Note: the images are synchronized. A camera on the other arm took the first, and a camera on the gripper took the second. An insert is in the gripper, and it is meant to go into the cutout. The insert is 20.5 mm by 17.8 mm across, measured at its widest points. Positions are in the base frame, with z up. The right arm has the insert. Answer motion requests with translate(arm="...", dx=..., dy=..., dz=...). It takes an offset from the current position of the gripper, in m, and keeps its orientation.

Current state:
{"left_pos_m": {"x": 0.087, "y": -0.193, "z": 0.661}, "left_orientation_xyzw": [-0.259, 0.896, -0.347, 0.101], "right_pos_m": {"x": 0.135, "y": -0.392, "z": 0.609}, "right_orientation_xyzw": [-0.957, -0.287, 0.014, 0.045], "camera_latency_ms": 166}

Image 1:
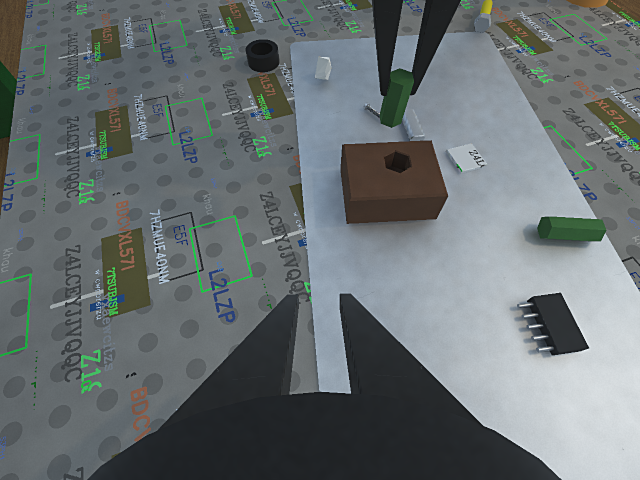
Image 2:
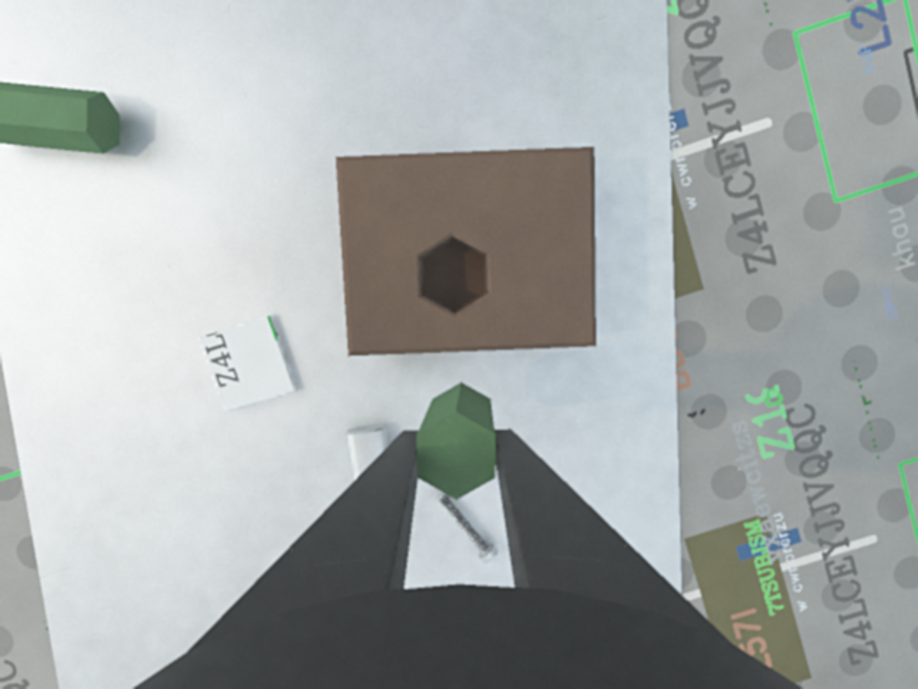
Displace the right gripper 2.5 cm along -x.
translate(arm="right", dx=-0.025, dy=0.000, dz=0.000)
